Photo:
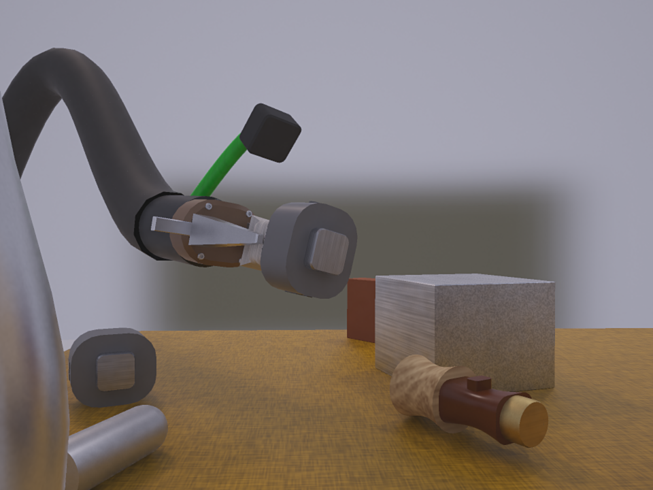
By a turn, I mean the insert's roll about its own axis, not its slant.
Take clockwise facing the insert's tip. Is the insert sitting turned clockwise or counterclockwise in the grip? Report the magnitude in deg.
clockwise, 6°
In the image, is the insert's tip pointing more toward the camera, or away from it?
toward
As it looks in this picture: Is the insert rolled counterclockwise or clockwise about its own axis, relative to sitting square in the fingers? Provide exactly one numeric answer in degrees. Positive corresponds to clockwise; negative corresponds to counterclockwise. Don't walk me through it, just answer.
6
